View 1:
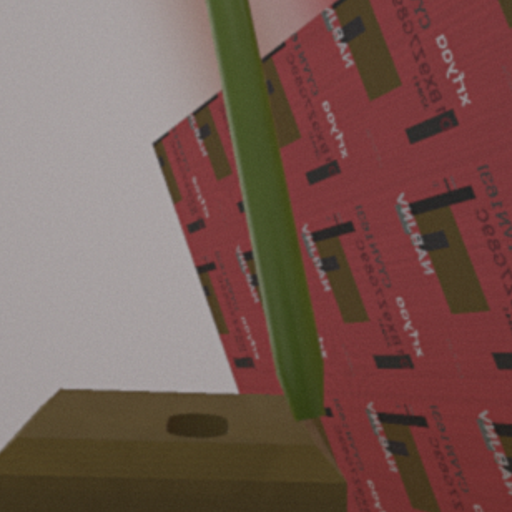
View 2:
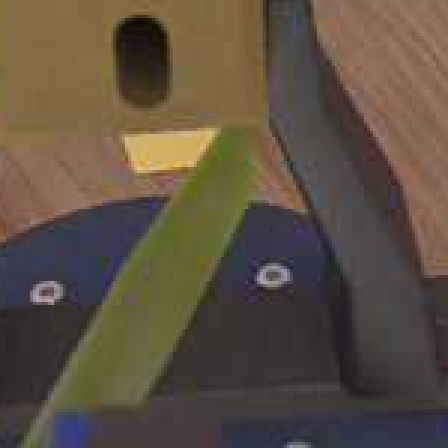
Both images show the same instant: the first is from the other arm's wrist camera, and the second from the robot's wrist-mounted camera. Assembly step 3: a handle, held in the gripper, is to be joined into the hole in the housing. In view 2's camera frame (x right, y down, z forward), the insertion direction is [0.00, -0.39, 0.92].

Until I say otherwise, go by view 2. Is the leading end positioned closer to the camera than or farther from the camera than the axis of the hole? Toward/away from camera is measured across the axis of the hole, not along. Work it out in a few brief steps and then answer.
View 2: leading end at (240, 154), hole at (142, 62)
View 1: leading end at (309, 418), hole at (197, 424)
Let g be the gap along the axis, d the offset away from view 2's camera, and s the offset to the right in view 2
s ≈ 9.4 mm
In view 2 it looks 9.4 mm out along the axis: 0.39 g + 0.92 d - 0.08 s = 9.4
In view 1 it looks 0.7 mm out along the axis: 0.98 g - 0.2 d = 0.7
Solving: g = 2.7 mm, d = 9.9 mm
Answer: Farther

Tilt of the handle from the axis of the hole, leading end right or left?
Right

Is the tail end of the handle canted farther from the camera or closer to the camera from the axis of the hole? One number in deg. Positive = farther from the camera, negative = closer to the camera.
-11

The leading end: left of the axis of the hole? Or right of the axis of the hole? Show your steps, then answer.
Leading end at (240, 154), hole at (142, 62)
Gap along the axis ≈ 2.8 mm
Pushed straight in, it lands at (239, 142)
Its miss has a component of 90.9 px right
Scale that way ≈ 9.64 px/mm
Offset = 90.9 / 9.64 = 9.4 mm
Answer: Right

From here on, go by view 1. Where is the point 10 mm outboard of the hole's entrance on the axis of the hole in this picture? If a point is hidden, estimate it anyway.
(202, 315)

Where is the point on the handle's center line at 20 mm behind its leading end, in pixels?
(263, 188)

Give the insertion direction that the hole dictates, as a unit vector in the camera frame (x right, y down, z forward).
[-0.04, 0.99, -0.14]

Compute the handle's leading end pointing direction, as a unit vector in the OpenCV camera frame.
[0.18, 0.93, -0.32]

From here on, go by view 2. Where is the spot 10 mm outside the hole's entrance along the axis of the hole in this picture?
(142, 103)

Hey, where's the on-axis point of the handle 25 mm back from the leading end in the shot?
(193, 234)

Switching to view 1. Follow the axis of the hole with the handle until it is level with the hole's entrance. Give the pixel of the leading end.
(308, 453)

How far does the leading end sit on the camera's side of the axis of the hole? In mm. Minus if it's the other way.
9.4

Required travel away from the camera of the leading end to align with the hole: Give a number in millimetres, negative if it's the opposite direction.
9.4
